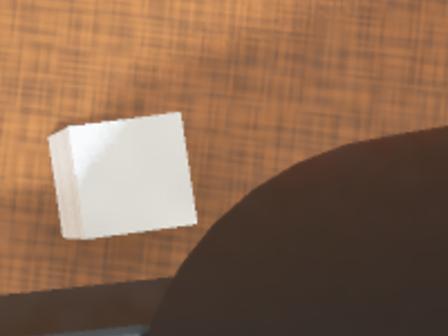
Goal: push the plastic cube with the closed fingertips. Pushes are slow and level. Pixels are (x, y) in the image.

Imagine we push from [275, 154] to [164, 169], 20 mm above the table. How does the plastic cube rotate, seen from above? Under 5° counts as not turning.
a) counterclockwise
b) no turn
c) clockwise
b
